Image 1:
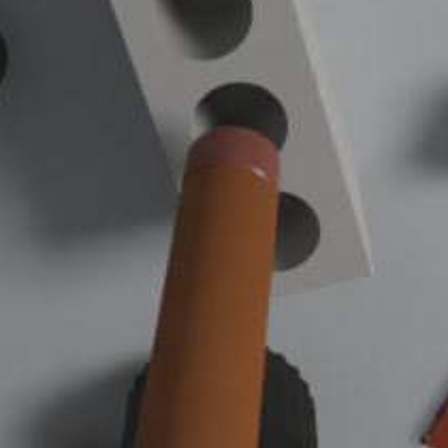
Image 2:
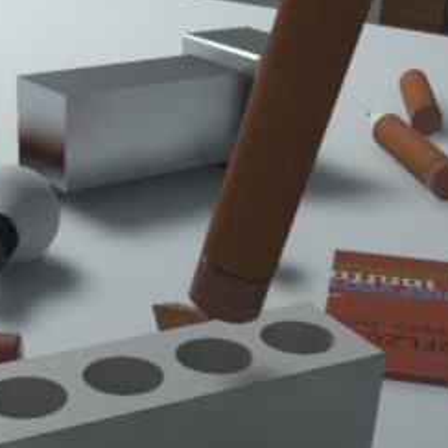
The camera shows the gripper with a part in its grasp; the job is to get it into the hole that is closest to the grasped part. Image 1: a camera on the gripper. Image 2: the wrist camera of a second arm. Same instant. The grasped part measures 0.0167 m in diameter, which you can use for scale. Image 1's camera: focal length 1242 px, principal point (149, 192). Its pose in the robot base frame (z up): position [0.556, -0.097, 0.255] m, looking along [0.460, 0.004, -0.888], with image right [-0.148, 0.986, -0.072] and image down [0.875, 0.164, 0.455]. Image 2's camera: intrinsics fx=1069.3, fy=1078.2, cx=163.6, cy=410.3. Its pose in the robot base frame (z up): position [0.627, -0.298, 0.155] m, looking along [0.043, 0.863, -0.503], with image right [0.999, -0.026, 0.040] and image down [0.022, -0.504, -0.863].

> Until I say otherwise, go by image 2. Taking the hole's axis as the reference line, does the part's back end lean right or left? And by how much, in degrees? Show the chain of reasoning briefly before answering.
Leading end at (222, 306)
50 mm back along its center line: (297, 86)
If it were straight, that would be at (240, 75)
The difference has a component of 58.1 px right
At about 5.05 px/mm, that's 58.1 / 5.05 = 11.5 mm
Its back end leans asin(11.5 / 50) = 13° that way, so its leading end points left
Answer: 13° right
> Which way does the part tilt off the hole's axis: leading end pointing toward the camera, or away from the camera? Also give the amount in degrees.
0°
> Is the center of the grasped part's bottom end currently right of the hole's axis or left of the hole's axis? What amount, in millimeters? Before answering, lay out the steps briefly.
Leading end at (222, 306), hole at (214, 355)
Gap along the axis ≈ 12.4 mm
Pushed straight in, it lands at (219, 357)
Its miss has a component of 5.1 px right
Scale that way ≈ 4.38 px/mm
Offset = 5.1 / 4.38 = 1.2 mm
Answer: 1.2 mm right
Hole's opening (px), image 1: (239, 127)
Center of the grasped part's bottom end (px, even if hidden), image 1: (233, 160)
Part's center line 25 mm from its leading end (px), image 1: (221, 256)
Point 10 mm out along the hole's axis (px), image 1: (238, 150)
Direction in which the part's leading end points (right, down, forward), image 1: [0.13, -0.64, 0.76]
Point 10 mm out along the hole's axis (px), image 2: (217, 315)
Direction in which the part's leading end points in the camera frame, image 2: [-0.27, 0.82, 0.51]
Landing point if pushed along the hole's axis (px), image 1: (234, 131)
